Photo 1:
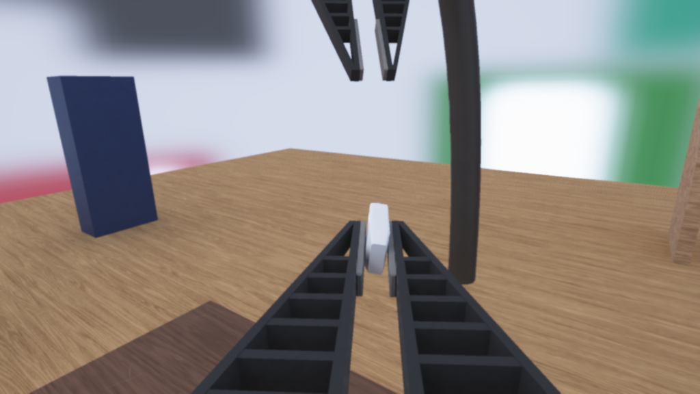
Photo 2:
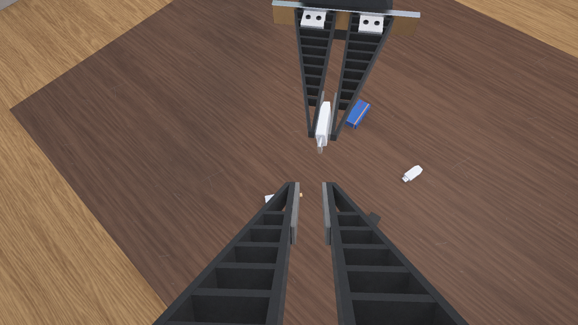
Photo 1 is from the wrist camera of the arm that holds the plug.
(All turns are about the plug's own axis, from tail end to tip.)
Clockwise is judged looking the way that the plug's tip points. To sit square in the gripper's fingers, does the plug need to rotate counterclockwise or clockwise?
Counterclockwise
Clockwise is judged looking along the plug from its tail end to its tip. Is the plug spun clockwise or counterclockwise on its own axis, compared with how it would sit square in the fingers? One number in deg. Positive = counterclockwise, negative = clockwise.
-8
